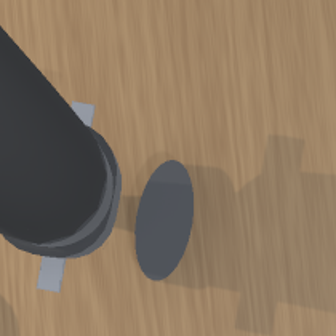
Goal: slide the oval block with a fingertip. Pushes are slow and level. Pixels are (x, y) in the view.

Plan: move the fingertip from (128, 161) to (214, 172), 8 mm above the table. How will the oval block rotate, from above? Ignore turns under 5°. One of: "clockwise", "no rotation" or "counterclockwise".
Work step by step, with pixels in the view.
In the view, it goes mostly right.
The center of mass is at (164, 221).
The push's line passes above the center of mass.
Pushing right, above the center of mass, turns it clockwise.
Answer: clockwise
